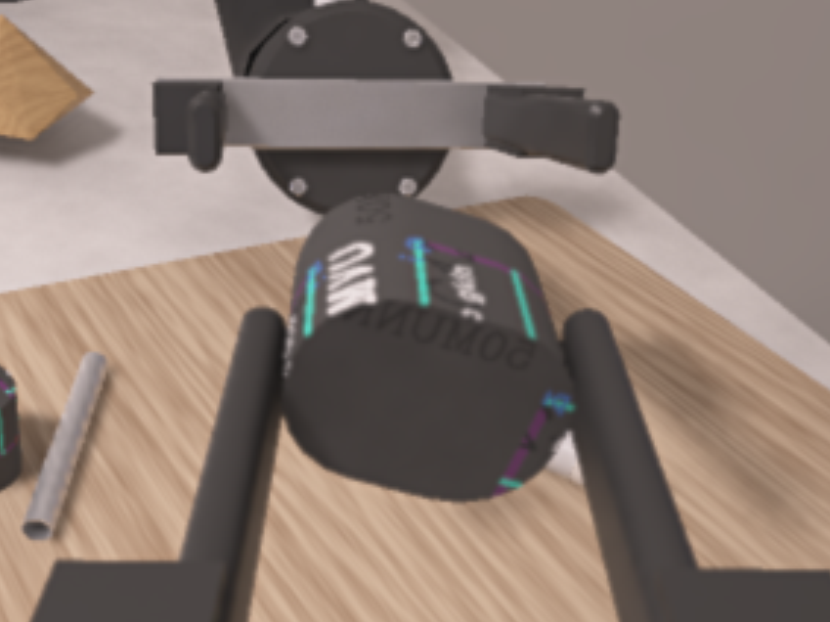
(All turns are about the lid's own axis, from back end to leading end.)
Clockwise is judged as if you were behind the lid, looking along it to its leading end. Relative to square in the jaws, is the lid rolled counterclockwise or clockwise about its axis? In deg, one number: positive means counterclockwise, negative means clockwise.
-19
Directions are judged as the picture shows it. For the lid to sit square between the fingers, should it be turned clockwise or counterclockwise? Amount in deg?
19° counterclockwise
